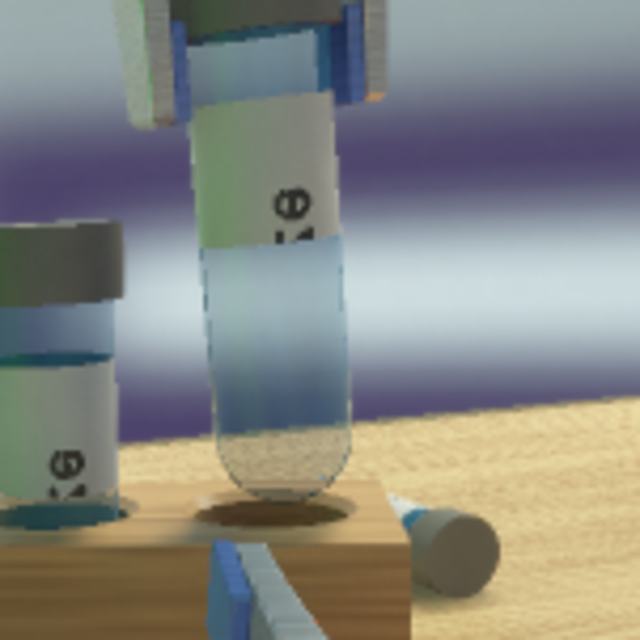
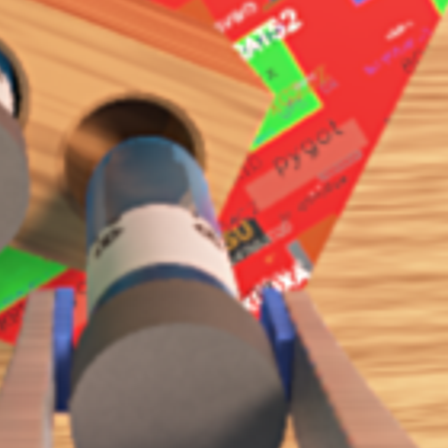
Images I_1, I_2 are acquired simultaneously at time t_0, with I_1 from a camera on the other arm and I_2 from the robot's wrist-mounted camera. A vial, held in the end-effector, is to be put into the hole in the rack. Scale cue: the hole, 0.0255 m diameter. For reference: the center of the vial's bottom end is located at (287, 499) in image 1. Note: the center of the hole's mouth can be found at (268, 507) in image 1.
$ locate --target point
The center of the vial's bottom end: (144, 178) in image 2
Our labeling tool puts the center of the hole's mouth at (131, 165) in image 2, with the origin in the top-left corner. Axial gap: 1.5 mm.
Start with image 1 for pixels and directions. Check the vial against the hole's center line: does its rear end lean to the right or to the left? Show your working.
Tip at (287, 499)
50 mm back along its center line: (265, 193)
If it were straight, that would be at (285, 191)
The difference has a component of 19.8 px to the left
At about 6.52 px/mm, that's 19.8 / 6.52 = 3.0 mm
Its rear end leans asin(3.0 / 50) = 3° that way, so its tip points to the right
Final answer: Left
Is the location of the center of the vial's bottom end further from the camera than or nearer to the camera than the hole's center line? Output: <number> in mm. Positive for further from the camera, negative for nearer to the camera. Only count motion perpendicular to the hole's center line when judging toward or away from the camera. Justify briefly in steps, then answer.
Image 1: tip at (287, 499), hole at (268, 507)
Image 2: tip at (144, 178), hole at (131, 165)
Let g be the gap along the axis, d the offset away from image 1's camera, and s the offset to the right in image 1
s ≈ 3.1 mm
In image 1 it looks 1.2 mm out along the axis: 0.97 g + 0.23 d = 1.2
In image 2 it looks 3.1 mm out along the axis: 0.34 g - 0.71 d + 0.62 s = 3.1
Solving: g = 1.5 mm, d = -1.0 mm
Final answer: -1.0
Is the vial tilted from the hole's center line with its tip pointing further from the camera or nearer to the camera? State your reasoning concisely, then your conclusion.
If it were straight, the vial would be seen about 77° from end-on
It's seen about 75° from end-on
Its rear end leans 77 - 75 = 2° nearer to the camera, so its tip points further from the camera
Final answer: Further
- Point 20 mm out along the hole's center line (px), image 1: (267, 388)
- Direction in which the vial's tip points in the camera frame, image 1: [0.11, 0.97, 0.21]
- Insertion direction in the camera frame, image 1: [0.05, 0.98, 0.20]
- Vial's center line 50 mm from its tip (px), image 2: (160, 291)
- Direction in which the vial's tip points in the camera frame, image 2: [0.00, -0.38, 0.93]
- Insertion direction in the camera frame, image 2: [-0.07, -0.37, 0.93]
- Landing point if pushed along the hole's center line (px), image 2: (143, 175)
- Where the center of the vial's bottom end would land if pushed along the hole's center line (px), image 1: (287, 508)
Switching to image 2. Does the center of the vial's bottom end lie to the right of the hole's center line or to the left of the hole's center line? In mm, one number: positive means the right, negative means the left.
1.7
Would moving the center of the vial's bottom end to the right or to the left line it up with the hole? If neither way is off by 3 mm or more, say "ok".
ok
